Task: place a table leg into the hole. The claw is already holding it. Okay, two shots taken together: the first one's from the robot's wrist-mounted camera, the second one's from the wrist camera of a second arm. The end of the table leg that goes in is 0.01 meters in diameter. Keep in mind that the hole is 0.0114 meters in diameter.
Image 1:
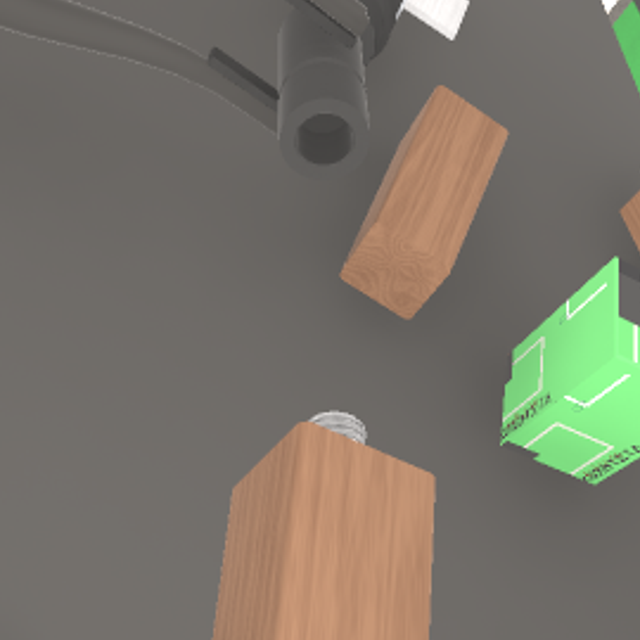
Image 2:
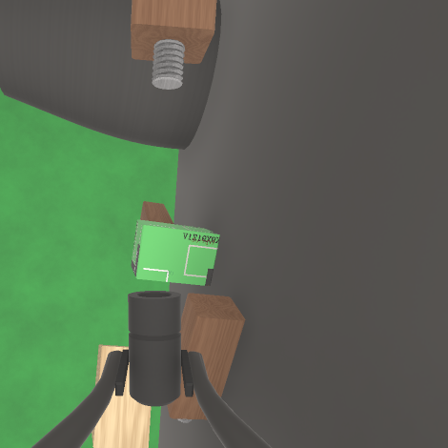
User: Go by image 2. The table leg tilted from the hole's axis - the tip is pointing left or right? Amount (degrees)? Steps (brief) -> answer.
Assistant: Tip at x=167, y=84
20 mm back along its center line: x=171, y=12
If it were straight, that would be at x=167, y=16
The difference has a component of 4.2 px right
At about 3.24 px/mm, that's 4.2 / 3.24 = 1.3 mm
Its rear end leans asin(1.3 / 20) = 4° that way, so its tip points left
Final answer: 4 deg left

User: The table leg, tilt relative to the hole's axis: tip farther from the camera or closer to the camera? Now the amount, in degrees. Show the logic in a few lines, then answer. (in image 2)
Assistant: If it were straight, the table leg would be seen about 113° from end-on
It's seen about 108° from end-on
Its rear end leans 113 - 108 = 5° closer to the camera, so its tip points farther from the camera
Final answer: 5 deg farther

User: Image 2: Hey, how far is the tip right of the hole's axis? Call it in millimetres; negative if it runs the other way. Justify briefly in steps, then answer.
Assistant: Tip at x=167, y=84, hole at x=154, y=294
Gap along the axis ≈ 67.4 mm
Pushed straight in, it lands at x=167, y=293
Its miss has a component of 12.7 px right
Scale that way ≈ 2.93 px/mm
Offset = 12.7 / 2.93 = 4.3 mm
Final answer: +4.3

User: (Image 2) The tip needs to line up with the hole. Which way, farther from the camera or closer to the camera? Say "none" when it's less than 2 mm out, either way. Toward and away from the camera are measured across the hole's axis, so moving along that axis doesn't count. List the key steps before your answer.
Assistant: Image 2: tip at x=167, y=84, hole at x=154, y=294
Image 1: tip at x=335, y=429, hole at x=324, y=141
Let g be the gap along the axis, d the offset away from image 2's camera, and s the offset to the right in image 2
s ≈ 4.3 mm
In image 2 it looks 66.9 mm out along the axis: 0.99 g + 0.16 d = 66.9
In image 1 it looks -0.7 mm across the axis (right is positive): 0.79 d - 0.62 s = -0.7
Solving: g = 67.2 mm, d = 2.5 mm
Final answer: Closer
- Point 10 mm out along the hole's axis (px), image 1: x=326, y=173
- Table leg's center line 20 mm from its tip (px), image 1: x=326, y=535
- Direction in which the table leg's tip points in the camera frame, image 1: [0.09, -0.85, 0.51]
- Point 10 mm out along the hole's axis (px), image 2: x=154, y=264
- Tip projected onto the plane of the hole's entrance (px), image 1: x=322, y=163

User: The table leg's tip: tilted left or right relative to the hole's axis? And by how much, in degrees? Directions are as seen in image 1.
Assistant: 6 deg right

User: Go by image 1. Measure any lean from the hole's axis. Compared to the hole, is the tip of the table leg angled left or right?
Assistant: Right.
